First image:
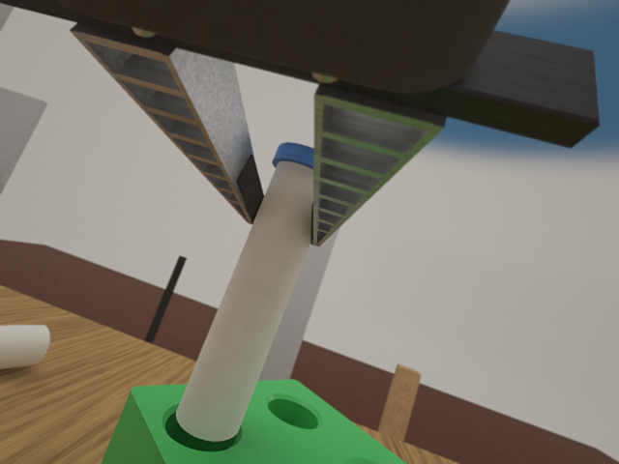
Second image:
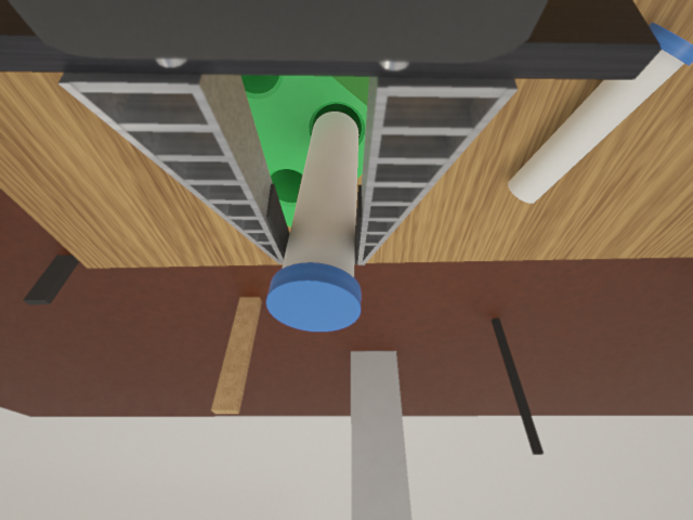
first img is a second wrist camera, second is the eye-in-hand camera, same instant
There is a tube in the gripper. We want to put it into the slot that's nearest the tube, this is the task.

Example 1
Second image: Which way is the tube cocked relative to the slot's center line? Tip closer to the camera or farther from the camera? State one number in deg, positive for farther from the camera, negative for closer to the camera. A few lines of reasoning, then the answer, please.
Tip at [335, 133]
50 mm back along its center line: [329, 184]
If it were straight, that would be at [333, 186]
The difference has a component of 1.8 px closer to the camera
At about 1.62 px/mm, that's 1.8 / 1.62 = 1.1 mm
Its tail end leans asin(1.1 / 50) = 1° that way, so its tip points farther from the camera
So: +1
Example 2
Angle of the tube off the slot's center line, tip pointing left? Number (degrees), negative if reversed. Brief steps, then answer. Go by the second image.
Tip at [335, 133]
50 mm back along its center line: [329, 184]
If it were straight, that would be at [333, 186]
The difference has a component of 3.6 px left
At about 2.0 px/mm, that's 3.6 / 2.0 = 1.8 mm
Its tail end leans asin(1.8 / 50) = 2° that way, so its tip points right
So: -2
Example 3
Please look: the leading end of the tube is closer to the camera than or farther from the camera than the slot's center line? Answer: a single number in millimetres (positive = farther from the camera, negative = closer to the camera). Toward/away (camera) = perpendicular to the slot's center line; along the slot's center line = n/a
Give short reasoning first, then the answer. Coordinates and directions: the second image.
The second image: tip at [335, 133], slot at [337, 130]
The first image: tip at [208, 420], slot at [203, 423]
Let g be the gap along the axis, d the offset away from the second image's camera, and s the offset to the right in the second image
s ≈ -0.6 mm
In the second image it looks 2.1 mm out along the axis: 0.48 g + 0.88 d = 2.1
In the first image it looks 1.4 mm out along the axis: 0.88 g + 0.46 d + 0.15 s = 1.4
Solving: g = 0.6 mm, d = 2.0 mm
So: +2.0
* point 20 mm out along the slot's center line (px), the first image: [221, 375]
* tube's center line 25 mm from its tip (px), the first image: [230, 363]
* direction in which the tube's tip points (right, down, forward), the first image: [-0.36, 0.93, -0.11]
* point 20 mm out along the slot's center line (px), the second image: [336, 148]
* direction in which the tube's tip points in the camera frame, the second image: [0.04, -0.76, 0.65]
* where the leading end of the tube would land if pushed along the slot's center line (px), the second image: [335, 133]
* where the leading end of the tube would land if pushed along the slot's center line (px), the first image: [207, 422]
